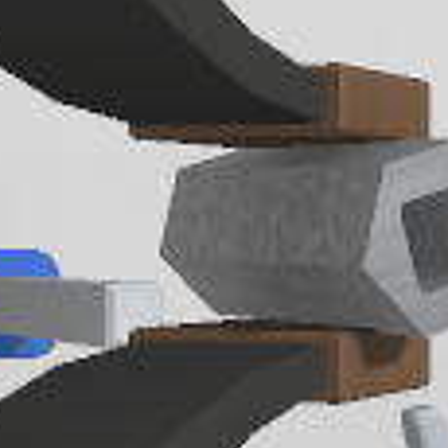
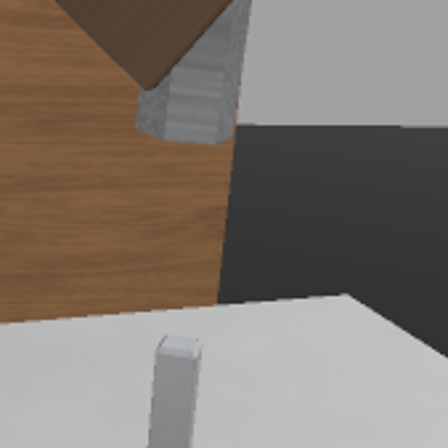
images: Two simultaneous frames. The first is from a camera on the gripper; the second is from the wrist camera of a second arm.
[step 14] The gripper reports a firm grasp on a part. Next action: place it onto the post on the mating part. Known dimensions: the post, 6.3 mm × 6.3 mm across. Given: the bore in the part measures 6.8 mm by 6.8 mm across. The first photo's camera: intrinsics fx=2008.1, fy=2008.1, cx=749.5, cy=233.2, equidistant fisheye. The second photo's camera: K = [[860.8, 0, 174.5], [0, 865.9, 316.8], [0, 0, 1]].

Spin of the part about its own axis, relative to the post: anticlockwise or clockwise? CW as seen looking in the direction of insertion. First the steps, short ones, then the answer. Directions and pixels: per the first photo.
Across its leading end, its midline runs from (213, 157) to (250, 300)
Matched to the post, that would run from (232, 154) to (231, 304)
So it's rolled about 17° anticlockwise
So: anticlockwise
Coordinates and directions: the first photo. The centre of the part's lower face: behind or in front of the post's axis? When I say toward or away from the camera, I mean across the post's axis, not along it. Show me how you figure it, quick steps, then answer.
The first photo: leading end at (231, 229), post at (136, 316)
The second photo: leading end at (184, 133), post at (179, 342)
Let g be the gap along the axis, d the offset away from the first photo's camera, and s the offset downward in the first photo
s ≈ -8.3 mm
In the first photo it looks 7.4 mm out along the axis: 0.38 g + 0.92 d + 0.05 s = 7.4
In the second photo it looks 31.0 mm out along the axis: 0.91 g - 0.08 d - 0.4 s = 31.0
Solving: g = 30.1 mm, d = -3.9 mm
So: in front
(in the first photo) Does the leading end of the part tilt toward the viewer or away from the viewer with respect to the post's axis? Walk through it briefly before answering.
If it were straight, the part would be seen about 25° from end-on
It's seen about 27° from end-on
Its back end leans 27 - 25 = 2° away from the viewer, so its leading end points toward the viewer
So: toward
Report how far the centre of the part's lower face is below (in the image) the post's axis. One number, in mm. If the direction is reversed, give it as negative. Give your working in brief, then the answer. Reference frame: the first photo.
Leading end at (231, 229), post at (136, 316)
Gap along the axis ≈ 29.9 mm
Pushed straight on, it lands at (103, 229)
Its miss has a component of 84.7 px toward the top of the picture
Scale that way ≈ 10.18 px/mm
Offset = 84.7 / 10.18 = 8.3 mm
So: -8.3
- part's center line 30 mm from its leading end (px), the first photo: (420, 236)
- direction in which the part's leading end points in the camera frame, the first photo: [-0.67, -0.02, 0.74]
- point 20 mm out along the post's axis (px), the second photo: (191, 215)
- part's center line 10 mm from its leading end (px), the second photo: (192, 64)
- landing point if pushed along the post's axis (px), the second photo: (168, 319)
